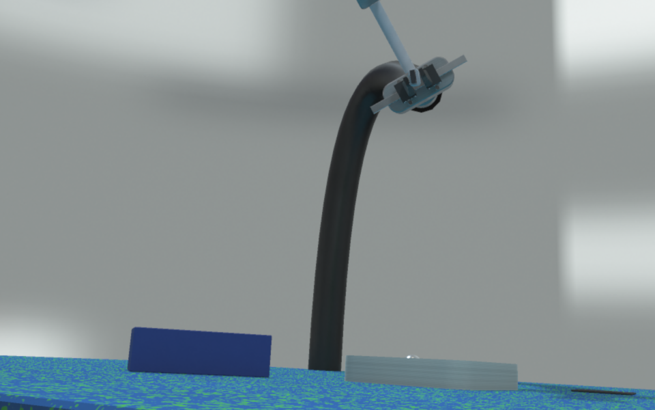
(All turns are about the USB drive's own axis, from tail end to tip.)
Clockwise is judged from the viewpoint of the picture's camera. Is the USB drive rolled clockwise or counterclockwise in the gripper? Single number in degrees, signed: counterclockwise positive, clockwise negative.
-20

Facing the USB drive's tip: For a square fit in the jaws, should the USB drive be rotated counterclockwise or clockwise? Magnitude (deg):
20° counterclockwise
